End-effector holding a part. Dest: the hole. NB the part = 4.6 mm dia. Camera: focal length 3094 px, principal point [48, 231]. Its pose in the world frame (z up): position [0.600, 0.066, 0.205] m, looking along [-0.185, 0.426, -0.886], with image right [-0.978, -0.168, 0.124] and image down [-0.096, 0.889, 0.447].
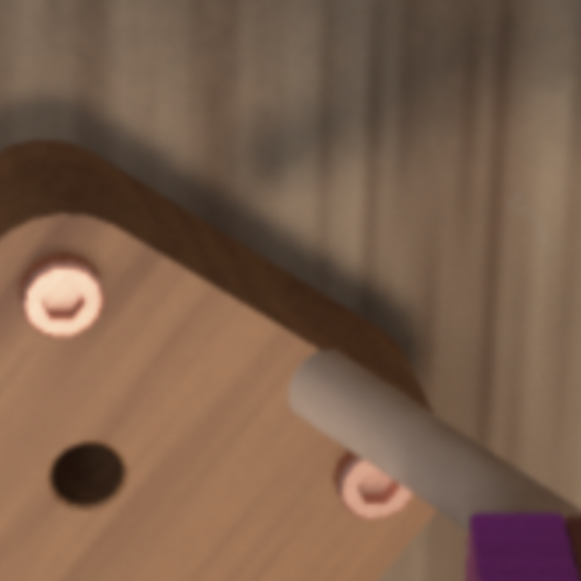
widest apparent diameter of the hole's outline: 74 px
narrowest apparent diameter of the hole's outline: 62 px

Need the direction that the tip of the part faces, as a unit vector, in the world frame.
[0.46, 0.06, -0.89]
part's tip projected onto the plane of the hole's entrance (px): [287, 309]

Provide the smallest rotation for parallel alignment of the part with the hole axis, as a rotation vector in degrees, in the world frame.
[-4, 27, 0]

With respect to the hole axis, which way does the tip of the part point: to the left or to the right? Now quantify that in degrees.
left, 26°
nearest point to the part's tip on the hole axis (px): [108, 555]
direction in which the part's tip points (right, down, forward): [-0.57, -0.38, 0.73]
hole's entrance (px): [88, 476]
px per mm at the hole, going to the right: 15.3

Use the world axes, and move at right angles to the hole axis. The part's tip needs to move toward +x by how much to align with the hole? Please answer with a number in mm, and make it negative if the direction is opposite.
+11

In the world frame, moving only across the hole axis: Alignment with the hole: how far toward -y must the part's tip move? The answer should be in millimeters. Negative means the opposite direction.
-13

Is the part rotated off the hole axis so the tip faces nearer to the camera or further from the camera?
nearer

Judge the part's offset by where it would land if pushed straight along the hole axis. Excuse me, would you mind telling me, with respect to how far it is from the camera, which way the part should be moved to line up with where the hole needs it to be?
Farther from the camera

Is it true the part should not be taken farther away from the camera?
No
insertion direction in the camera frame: [-0.12, -0.45, 0.89]

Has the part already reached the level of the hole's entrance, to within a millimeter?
no
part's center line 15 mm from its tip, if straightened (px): [370, 512]
